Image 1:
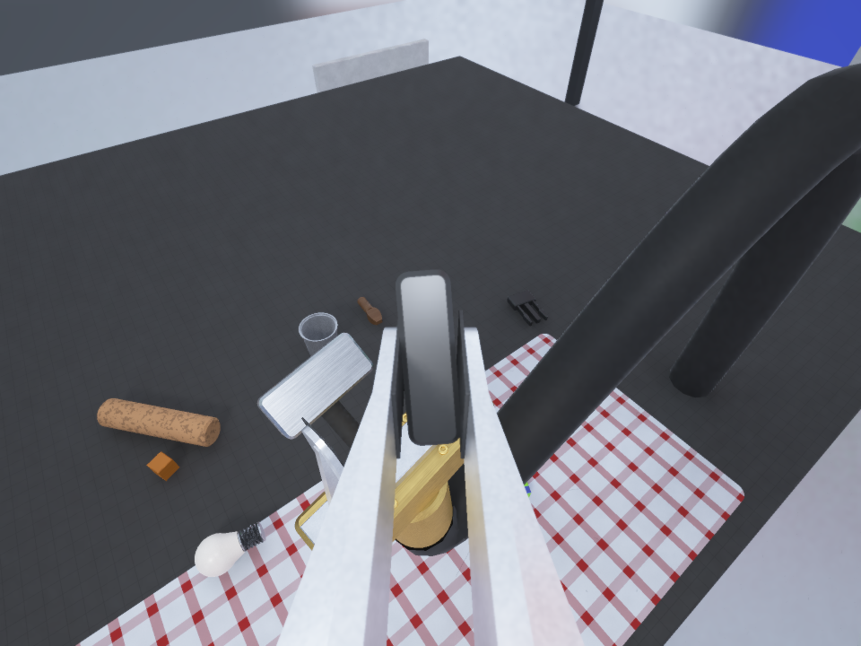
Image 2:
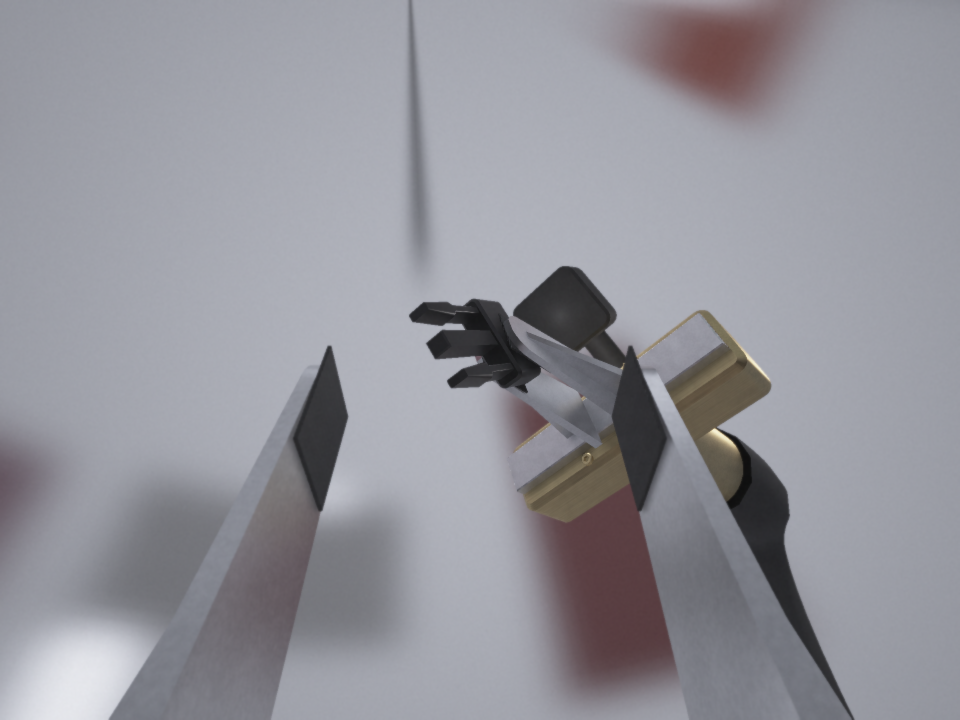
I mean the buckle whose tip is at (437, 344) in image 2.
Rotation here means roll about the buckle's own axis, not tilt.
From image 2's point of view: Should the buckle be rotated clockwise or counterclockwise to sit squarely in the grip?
Counterclockwise
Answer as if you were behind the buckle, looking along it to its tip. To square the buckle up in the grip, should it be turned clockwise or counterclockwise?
Clockwise
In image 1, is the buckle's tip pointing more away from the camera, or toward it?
Away
